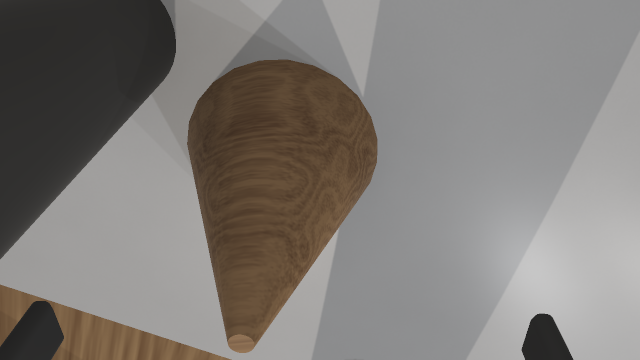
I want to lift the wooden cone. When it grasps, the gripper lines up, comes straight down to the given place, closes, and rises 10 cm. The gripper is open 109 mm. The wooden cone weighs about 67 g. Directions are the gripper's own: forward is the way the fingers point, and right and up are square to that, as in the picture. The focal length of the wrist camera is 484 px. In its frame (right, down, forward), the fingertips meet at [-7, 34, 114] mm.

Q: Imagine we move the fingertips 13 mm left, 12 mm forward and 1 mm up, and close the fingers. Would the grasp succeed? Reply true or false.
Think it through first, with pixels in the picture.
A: Open fingertips: [33, 278] and [458, 288]
Their height above the table: 61 mm
Way in: clear.
The fingers overlap it by 23 mm from their tips.
Width at the pads: 21 mm
Once gripped, the pads press on it about 20° from head-on.
Weight: about 67 g
Center of mass: [275, 187], 4 mm horizontally from the middle of where it's gripped
The pads can hold that.
Answer: true

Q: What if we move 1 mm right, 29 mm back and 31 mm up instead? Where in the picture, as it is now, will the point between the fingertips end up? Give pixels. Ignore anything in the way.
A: [271, 328]

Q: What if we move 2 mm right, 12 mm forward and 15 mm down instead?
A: [303, 328]

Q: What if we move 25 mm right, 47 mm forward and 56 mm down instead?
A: [370, 333]
